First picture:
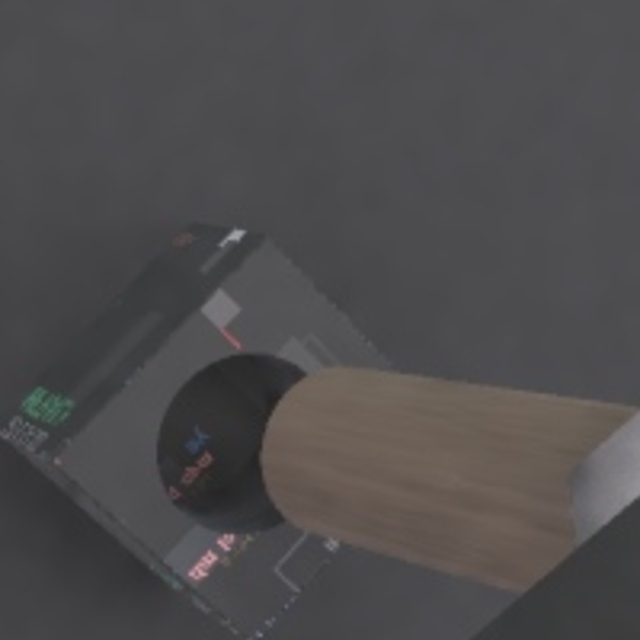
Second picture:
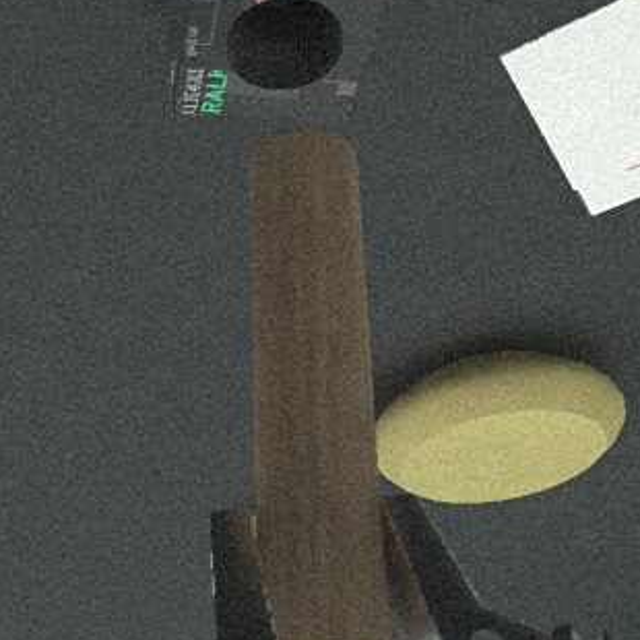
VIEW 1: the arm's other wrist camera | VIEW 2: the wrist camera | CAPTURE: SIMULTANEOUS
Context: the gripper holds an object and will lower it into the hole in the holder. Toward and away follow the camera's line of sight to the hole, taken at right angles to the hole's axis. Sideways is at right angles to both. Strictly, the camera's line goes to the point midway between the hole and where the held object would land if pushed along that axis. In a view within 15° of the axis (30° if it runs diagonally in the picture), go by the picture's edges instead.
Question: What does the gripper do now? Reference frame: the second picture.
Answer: Tilt the object's tail end 4° right and 5° closer to the camera, pivoting on its tip. Shift the object 3.9 mm closer to the camera. Then slide it straight in.
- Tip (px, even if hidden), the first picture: [334, 449]
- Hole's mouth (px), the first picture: [247, 444]
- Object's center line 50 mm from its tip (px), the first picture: [550, 496]
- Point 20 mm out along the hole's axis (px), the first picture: [298, 466]
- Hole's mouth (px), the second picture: [284, 45]
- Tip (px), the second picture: [303, 158]
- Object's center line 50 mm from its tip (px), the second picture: [312, 370]
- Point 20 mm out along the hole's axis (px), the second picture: [293, 110]
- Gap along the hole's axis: 30.2 mm
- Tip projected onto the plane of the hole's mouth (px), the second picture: [290, 58]
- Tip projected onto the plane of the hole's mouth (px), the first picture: [255, 417]
